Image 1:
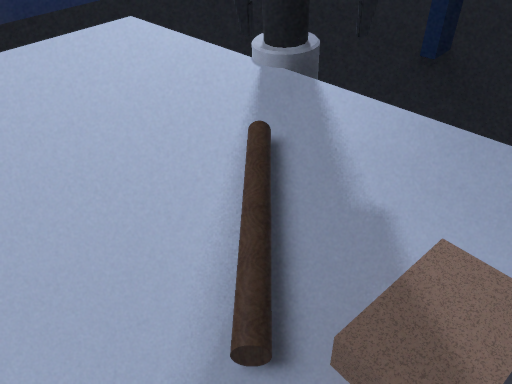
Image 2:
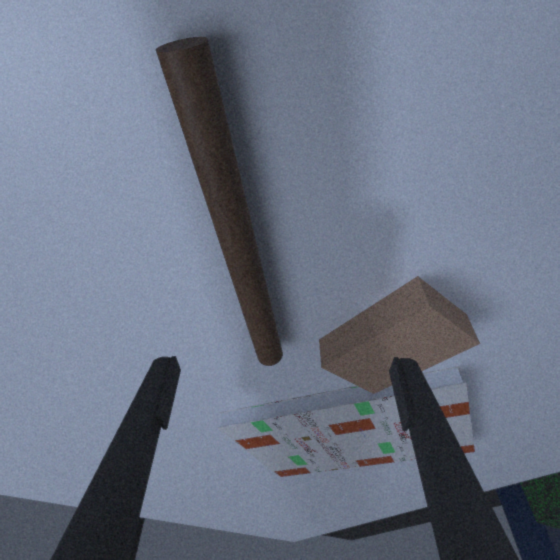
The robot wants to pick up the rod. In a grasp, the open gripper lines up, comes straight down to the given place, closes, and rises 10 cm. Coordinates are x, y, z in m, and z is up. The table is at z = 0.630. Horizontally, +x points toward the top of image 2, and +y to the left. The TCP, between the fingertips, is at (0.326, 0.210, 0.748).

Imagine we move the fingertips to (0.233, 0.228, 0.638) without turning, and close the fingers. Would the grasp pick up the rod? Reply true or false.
true
